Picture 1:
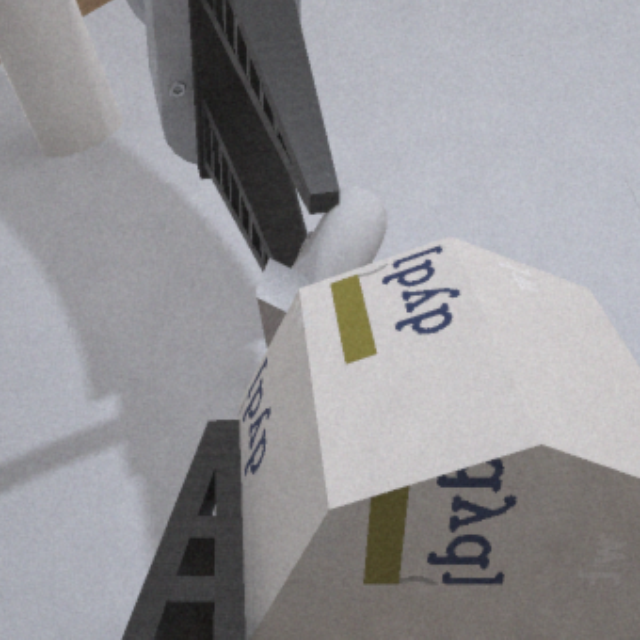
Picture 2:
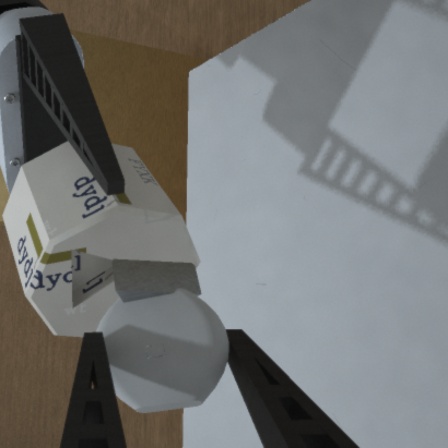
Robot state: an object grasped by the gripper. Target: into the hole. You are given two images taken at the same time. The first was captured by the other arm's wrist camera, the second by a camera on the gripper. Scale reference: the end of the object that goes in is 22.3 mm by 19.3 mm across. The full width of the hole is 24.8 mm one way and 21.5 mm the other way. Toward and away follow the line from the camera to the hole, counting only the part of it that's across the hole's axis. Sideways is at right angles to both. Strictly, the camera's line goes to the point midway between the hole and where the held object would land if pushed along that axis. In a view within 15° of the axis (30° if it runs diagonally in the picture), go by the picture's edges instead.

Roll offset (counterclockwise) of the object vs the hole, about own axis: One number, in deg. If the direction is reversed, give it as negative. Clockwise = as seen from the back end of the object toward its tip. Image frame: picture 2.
22
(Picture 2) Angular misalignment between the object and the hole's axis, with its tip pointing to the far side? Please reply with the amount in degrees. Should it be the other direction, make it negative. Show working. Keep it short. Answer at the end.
If it were straight, the object would be seen about 49° from end-on
It's seen about 62° from end-on
Its back end leans 62 - 49 = 13° to the far side, so its tip points to the near side
Answer: -13
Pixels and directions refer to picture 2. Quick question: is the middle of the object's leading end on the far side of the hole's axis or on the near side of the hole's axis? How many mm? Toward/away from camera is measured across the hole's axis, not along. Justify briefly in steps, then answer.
Picture 2: tip at (146, 272), hole at (94, 275)
Picture 1: tip at (301, 347), hole at (404, 360)
Let g be the gap along the axis, d the offset away from picture 2's camera, and s the offset to the right in picture 2
s ≈ 13.6 mm
In picture 2 it looks 4.6 mm out along the axis: 0.73 g + 0.68 d - 0.04 s = 4.6
In picture 1 it looks 6.0 mm out along the axis: 0.61 g - 0.49 d - 0.62 s = 6.0
Solving: g = 16.0 mm, d = -9.6 mm
Answer: 9.6 mm to the near side
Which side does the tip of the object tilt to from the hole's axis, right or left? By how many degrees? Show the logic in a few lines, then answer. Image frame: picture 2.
Tip at (146, 272)
30 mm back along its center line: (165, 385)
If it were straight, that would be at (196, 362)
The difference has a component of 38.3 px left
At about 4.35 px/mm, that's 38.3 / 4.35 = 8.8 mm
Its back end leans asin(8.8 / 30) = 17° that way, so its tip points right
Answer: 17 deg right
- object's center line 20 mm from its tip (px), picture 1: (327, 268)
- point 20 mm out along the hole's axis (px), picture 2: (116, 325)
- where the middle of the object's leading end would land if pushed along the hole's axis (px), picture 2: (125, 235)
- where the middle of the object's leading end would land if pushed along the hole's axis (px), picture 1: (308, 410)
